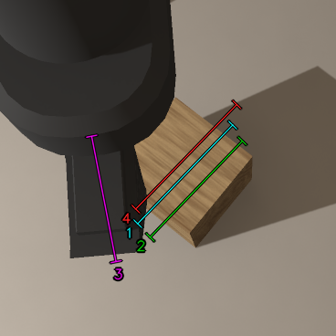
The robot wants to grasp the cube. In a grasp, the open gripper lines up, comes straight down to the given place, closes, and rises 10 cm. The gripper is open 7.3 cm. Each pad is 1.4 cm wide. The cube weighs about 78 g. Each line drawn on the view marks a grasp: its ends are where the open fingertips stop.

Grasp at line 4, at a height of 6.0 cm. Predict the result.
The fingers miss it, and close on air.
